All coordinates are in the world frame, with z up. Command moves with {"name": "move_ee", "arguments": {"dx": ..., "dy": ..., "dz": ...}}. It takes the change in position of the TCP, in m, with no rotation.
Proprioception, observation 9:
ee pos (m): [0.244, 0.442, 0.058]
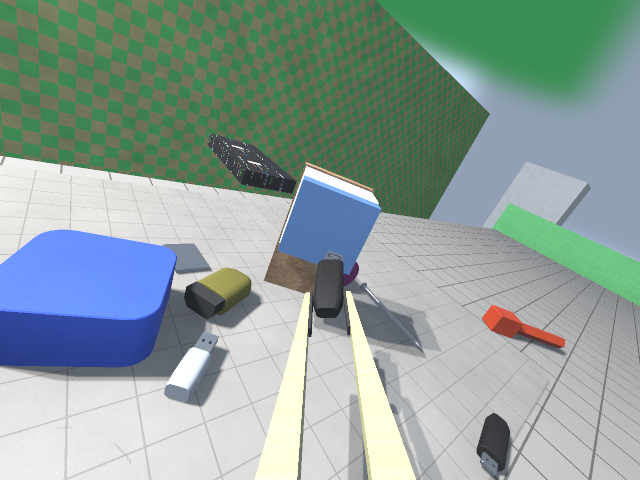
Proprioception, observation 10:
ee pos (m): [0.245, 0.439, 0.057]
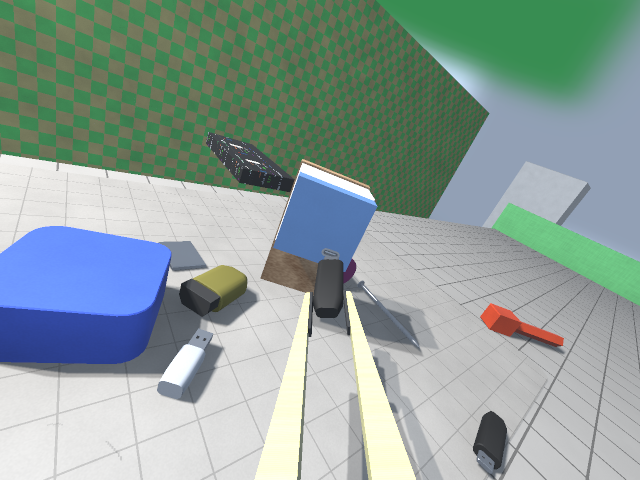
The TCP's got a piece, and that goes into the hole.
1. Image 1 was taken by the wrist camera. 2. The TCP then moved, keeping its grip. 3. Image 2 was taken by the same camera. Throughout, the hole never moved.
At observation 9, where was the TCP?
[0.244, 0.442, 0.058]

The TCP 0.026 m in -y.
{"name": "move_ee", "arguments": {"dx": 0.000, "dy": -0.026, "dz": 0.000}}
